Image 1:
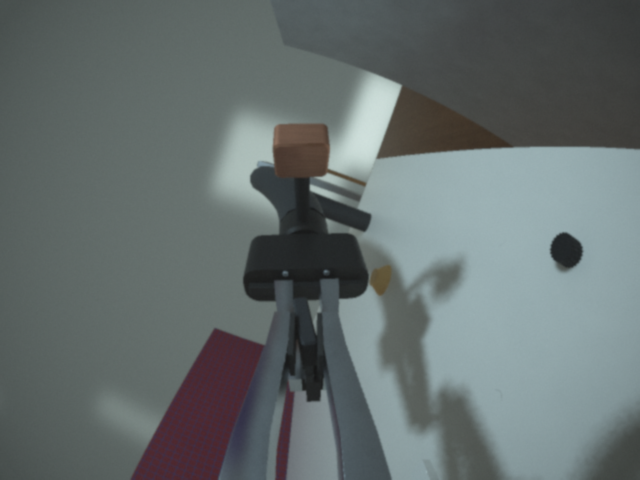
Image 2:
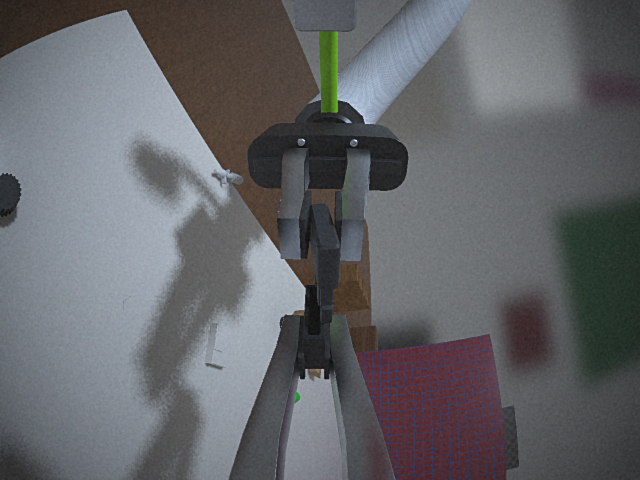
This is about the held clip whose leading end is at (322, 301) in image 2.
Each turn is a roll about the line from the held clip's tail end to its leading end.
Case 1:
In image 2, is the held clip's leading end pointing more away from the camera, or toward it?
away
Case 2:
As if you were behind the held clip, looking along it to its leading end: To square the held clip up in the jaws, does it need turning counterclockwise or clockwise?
clockwise
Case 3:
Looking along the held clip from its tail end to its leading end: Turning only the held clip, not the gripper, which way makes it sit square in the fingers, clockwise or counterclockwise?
clockwise
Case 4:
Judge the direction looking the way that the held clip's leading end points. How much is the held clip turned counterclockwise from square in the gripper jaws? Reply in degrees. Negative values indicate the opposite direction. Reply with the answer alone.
10
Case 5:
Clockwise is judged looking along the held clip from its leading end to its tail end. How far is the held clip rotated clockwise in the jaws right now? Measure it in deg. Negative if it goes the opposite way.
10
